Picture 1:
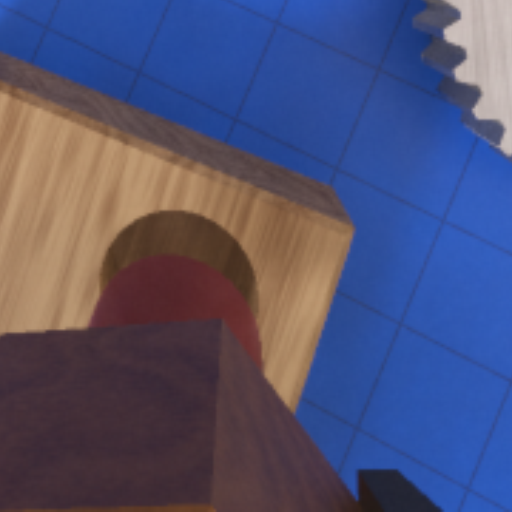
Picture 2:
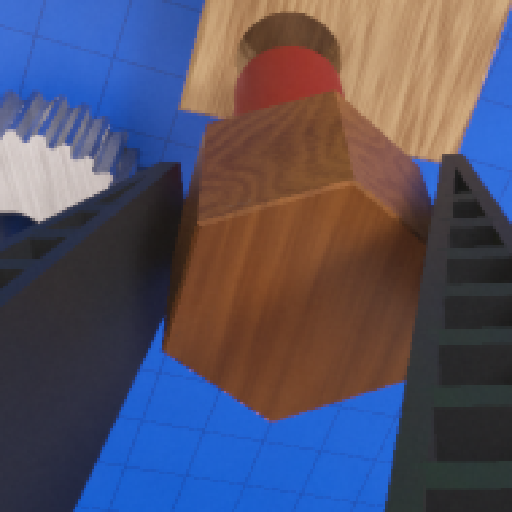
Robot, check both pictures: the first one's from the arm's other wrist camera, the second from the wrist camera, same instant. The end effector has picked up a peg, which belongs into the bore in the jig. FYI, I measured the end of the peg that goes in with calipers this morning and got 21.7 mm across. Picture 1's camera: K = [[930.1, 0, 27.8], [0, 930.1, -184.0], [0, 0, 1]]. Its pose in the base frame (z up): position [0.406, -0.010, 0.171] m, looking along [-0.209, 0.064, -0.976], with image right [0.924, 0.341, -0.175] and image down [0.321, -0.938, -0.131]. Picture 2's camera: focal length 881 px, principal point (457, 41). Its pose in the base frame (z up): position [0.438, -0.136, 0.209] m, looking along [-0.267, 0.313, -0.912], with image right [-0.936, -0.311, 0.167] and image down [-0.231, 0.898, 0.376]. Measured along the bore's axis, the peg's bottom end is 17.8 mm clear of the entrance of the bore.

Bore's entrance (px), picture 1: (177, 292)
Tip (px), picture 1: (174, 343)
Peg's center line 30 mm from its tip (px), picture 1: (152, 474)
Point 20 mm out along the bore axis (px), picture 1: (175, 350)
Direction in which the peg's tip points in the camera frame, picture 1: [0.22, 0.12, 0.97]
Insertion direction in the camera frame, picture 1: [0.17, 0.13, 0.98]
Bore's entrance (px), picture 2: (289, 60)
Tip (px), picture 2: (288, 94)
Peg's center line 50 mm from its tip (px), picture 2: (303, 231)
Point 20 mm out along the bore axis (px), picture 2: (288, 99)
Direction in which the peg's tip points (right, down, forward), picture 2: [-0.22, -0.37, 0.90]
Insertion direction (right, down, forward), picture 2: [-0.17, -0.38, 0.91]
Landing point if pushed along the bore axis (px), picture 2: (289, 60)
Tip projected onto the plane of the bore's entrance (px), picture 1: (177, 292)

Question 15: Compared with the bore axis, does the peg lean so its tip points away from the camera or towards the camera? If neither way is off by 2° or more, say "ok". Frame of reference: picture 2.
ok

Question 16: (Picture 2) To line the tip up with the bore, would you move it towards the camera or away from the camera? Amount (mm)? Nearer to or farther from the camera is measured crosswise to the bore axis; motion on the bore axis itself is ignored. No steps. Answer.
0.0 mm

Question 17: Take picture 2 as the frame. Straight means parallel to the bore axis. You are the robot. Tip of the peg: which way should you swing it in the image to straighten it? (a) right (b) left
a

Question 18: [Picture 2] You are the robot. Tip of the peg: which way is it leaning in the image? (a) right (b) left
b
